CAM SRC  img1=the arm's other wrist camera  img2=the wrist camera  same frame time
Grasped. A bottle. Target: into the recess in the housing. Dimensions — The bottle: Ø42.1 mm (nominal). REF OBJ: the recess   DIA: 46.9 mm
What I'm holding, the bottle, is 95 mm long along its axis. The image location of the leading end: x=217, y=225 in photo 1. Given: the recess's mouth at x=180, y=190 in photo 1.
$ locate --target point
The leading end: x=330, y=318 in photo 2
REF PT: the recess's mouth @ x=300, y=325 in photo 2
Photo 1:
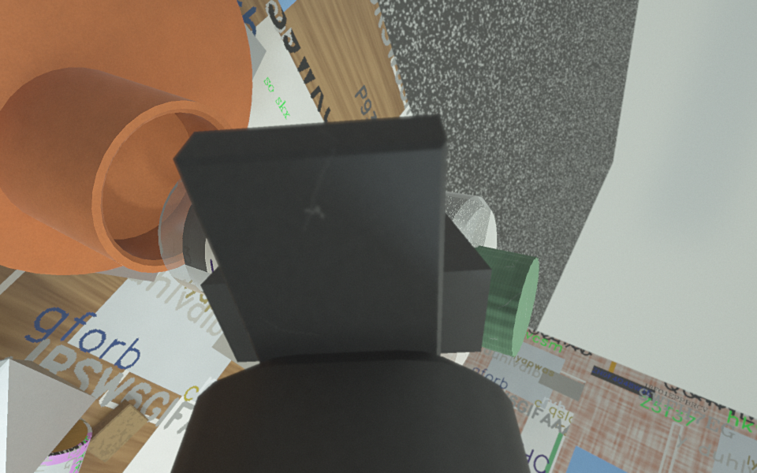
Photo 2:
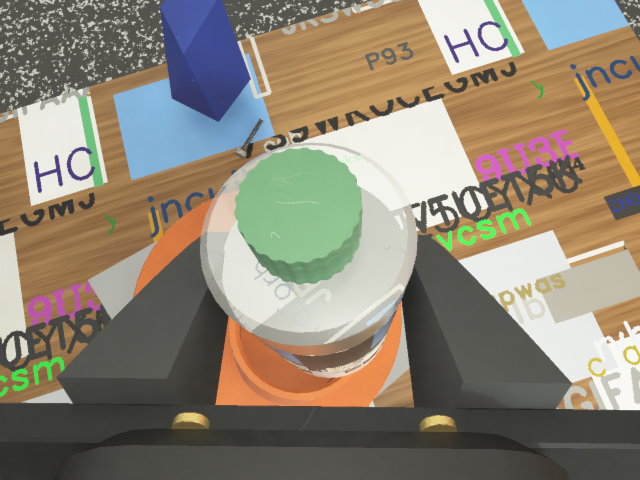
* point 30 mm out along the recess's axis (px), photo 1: x=257, y=223
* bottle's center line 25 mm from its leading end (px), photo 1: x=276, y=241
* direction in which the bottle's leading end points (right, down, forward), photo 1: [-0.86, -0.19, 0.48]
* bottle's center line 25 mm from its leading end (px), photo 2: x=325, y=302
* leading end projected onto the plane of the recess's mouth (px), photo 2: x=325, y=324
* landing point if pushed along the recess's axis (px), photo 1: x=190, y=213
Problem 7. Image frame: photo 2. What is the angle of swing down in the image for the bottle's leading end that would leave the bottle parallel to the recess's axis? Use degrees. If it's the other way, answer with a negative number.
+2
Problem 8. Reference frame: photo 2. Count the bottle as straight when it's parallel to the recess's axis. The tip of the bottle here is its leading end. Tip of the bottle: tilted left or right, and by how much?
Right by 13°
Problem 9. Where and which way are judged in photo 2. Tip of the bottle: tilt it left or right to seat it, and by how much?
Left by 13°
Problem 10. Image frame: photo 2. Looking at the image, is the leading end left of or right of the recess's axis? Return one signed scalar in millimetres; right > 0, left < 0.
+9.6
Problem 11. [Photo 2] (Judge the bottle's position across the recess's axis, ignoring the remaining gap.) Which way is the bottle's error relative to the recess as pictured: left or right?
Right
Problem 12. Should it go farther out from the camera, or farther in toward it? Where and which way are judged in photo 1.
Farther in toward the camera, 7.9 mm.
